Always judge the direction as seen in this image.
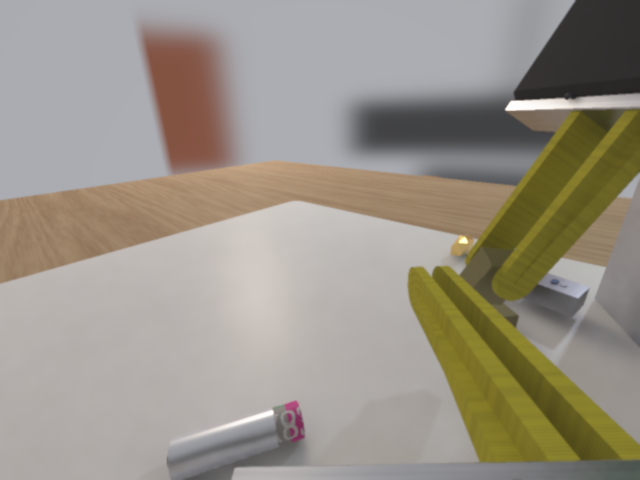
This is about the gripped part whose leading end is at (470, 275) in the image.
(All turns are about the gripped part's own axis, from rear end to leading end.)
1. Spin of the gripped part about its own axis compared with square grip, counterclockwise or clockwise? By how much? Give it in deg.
23° clockwise

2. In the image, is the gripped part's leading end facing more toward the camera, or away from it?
Toward
